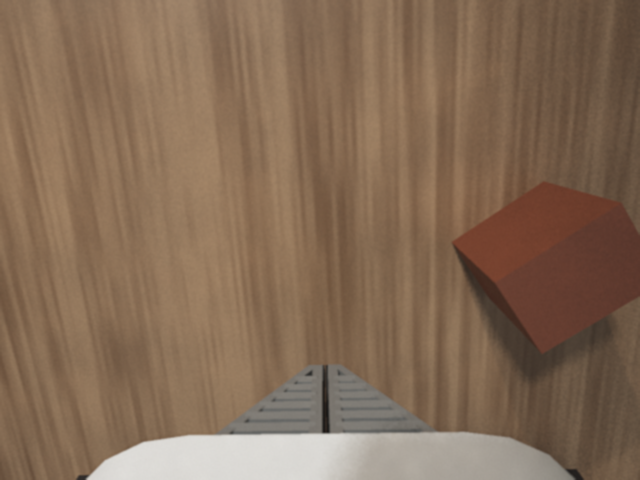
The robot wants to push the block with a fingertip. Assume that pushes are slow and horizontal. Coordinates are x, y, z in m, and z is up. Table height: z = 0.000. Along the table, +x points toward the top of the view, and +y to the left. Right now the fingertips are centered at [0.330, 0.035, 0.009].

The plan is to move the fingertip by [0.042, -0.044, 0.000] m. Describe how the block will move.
It slides, and turns clockwise by about 35° (seen from above).
